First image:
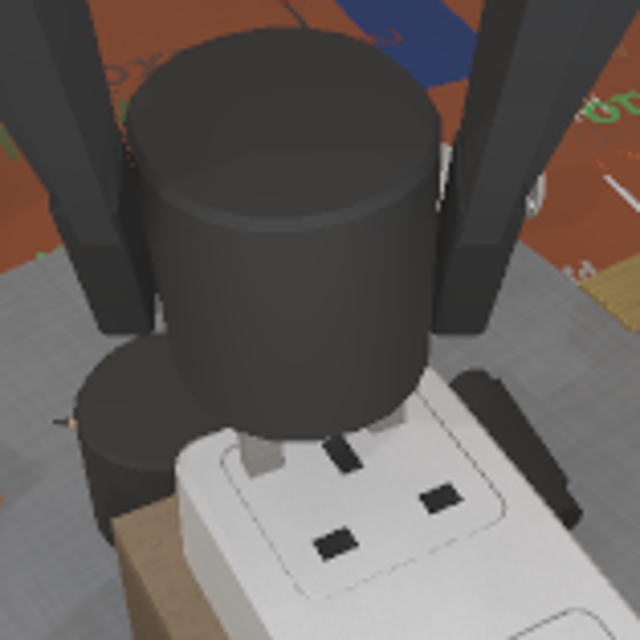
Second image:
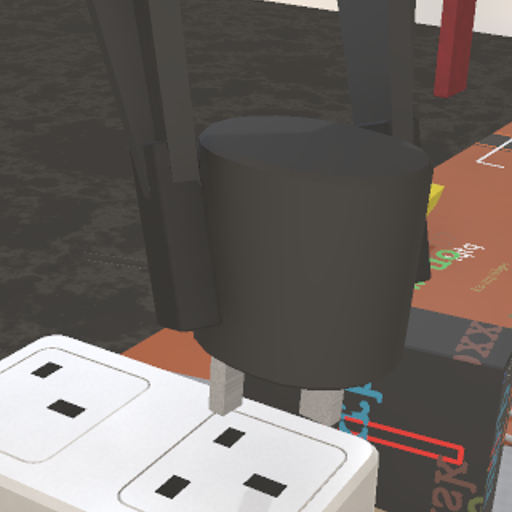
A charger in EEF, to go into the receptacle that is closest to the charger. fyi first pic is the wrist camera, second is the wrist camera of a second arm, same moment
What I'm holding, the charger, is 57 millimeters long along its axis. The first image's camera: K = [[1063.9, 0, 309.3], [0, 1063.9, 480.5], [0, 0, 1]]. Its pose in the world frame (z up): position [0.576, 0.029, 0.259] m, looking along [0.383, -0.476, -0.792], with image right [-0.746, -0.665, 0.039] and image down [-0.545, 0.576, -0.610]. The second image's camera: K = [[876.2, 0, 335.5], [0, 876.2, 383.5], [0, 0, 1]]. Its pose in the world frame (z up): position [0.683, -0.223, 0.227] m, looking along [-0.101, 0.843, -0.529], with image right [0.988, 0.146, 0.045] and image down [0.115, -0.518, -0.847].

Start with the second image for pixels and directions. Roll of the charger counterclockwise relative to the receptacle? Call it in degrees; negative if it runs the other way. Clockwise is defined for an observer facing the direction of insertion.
-5

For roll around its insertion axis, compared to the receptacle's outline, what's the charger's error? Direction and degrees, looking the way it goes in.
Clockwise 5°

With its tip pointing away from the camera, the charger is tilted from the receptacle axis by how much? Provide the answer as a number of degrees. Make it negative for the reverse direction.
-2

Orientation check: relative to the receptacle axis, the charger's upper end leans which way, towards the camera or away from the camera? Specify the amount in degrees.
Away, 2°

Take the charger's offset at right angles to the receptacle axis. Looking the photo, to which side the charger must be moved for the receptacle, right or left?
Left

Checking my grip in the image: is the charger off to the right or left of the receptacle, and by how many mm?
Right, 12.0 mm

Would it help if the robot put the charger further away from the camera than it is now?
No

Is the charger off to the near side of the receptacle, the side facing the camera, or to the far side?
far
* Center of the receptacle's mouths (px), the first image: [362, 483]
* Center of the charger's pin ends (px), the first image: [301, 405]
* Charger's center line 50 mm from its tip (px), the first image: [284, 162]
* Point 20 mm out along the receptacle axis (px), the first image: [371, 411]
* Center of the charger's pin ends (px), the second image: [291, 405]
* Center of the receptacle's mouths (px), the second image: [237, 474]
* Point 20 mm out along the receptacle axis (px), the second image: [235, 400]
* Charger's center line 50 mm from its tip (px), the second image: [313, 182]
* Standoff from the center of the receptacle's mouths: 16.8 mm
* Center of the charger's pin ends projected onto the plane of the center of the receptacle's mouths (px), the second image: [289, 467]
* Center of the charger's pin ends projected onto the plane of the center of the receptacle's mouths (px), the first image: [298, 466]
